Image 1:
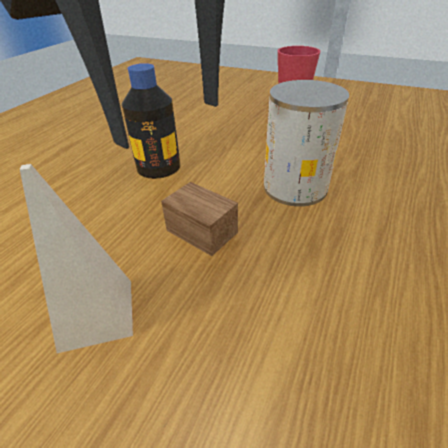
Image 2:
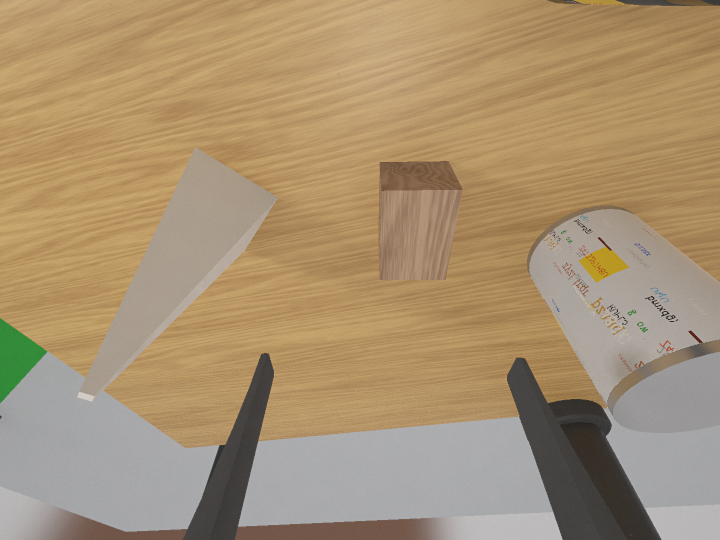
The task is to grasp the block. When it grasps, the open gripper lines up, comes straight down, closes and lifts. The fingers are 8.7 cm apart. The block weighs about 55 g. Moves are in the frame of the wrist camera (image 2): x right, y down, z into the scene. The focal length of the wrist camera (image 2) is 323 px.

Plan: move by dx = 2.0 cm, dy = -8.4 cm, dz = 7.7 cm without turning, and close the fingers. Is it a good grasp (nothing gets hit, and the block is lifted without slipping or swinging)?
Yes

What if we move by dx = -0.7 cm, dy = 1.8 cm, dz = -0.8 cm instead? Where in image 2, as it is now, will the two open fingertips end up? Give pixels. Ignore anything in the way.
(243, 423) and (501, 428)

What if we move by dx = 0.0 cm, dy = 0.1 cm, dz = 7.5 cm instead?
(306, 327) and (452, 329)

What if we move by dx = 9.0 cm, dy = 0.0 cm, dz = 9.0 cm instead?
(450, 322) and (586, 324)

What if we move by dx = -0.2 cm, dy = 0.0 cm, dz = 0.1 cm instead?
(265, 362) and (504, 366)

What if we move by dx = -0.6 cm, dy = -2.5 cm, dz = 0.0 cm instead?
(254, 294) and (494, 297)

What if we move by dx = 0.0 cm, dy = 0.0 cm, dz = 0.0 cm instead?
(271, 362) and (511, 366)

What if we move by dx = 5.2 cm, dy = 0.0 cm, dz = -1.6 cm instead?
(421, 377) and (702, 382)

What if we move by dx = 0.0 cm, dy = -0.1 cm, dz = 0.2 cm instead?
(273, 357) and (508, 361)
